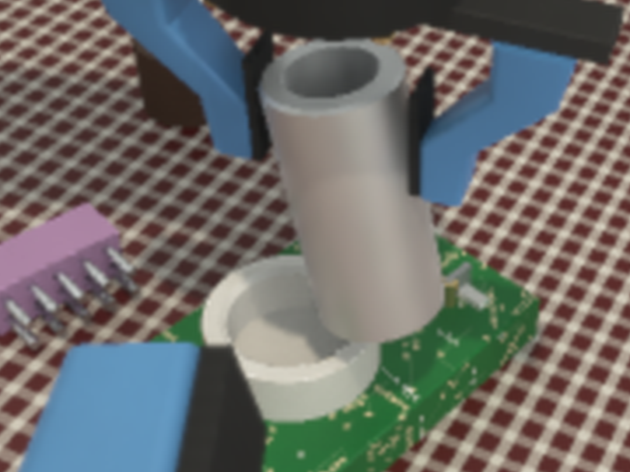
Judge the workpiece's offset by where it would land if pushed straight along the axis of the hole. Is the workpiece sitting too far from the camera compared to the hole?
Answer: No

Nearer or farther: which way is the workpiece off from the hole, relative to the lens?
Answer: Nearer

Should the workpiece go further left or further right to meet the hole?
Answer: left

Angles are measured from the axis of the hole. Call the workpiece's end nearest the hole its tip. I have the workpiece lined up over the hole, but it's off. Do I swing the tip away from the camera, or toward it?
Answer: Away from the camera.

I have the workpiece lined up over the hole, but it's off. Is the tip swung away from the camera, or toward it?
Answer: Toward the camera.

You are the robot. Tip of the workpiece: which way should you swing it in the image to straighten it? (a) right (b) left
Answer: b

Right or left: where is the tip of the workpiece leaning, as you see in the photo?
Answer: right

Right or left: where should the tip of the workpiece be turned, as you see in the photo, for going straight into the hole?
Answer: left
